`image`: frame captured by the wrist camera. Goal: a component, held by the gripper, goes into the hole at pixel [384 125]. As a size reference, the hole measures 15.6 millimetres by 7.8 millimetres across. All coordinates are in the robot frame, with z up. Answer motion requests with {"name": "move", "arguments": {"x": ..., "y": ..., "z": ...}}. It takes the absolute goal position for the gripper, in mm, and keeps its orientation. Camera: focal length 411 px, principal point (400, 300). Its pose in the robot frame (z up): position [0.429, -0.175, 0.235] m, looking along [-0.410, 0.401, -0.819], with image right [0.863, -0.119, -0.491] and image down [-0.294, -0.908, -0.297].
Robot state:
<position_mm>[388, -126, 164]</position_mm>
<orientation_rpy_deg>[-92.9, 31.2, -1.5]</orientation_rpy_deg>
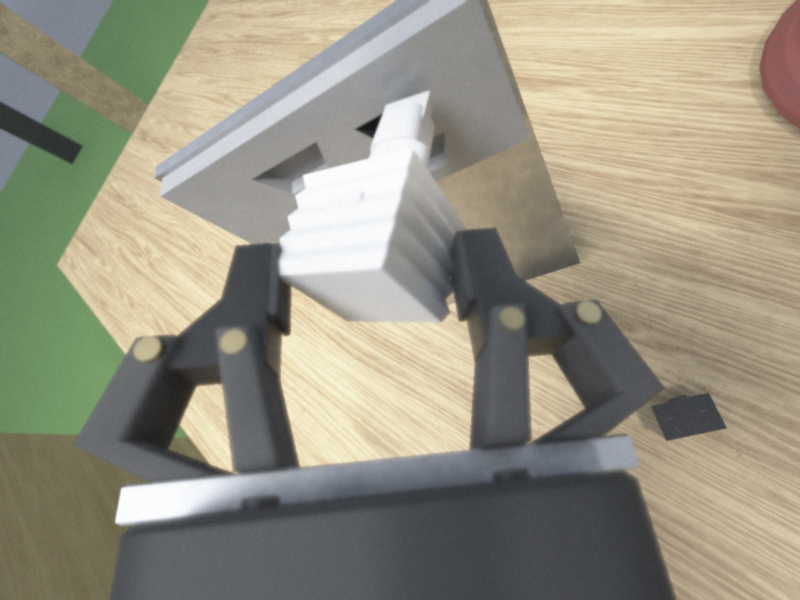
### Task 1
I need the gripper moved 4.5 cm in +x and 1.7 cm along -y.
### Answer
{"name": "move", "arguments": {"x": 433, "y": -143, "z": 164}}
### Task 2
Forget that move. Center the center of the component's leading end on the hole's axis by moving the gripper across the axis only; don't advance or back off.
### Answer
{"name": "move", "arguments": {"x": 378, "y": -126, "z": 161}}
